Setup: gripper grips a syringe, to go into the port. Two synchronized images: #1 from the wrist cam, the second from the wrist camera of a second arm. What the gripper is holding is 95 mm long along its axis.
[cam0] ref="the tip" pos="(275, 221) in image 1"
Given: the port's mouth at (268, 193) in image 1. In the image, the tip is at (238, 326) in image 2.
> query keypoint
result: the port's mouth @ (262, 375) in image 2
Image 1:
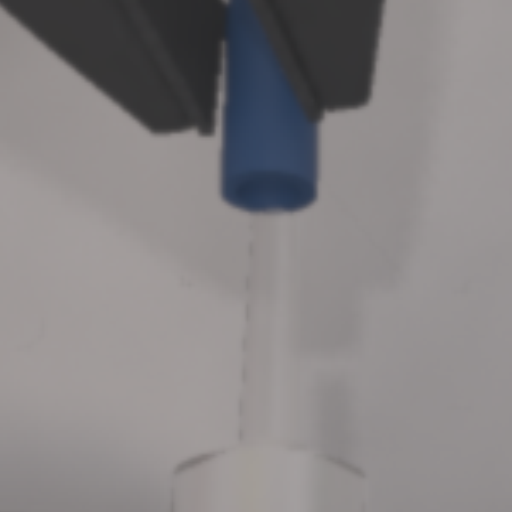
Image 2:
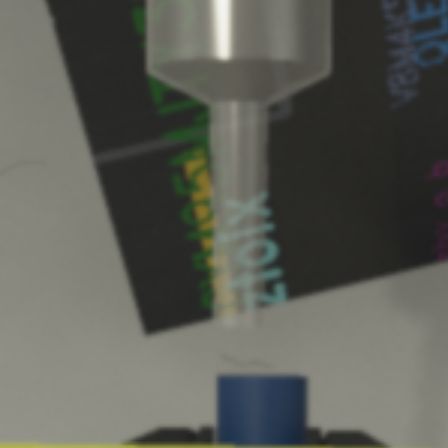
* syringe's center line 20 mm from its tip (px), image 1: (269, 443)
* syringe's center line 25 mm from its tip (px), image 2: (238, 53)
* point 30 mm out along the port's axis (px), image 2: (266, 57)
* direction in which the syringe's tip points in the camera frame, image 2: [0.00, 1.00, 0.09]
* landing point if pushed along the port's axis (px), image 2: (238, 376)
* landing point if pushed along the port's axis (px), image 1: (277, 170)
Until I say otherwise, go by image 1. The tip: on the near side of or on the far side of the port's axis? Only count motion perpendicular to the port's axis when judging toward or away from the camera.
near side
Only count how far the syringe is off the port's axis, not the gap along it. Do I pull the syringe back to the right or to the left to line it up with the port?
left
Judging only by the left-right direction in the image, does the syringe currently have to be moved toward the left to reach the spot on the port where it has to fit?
Yes
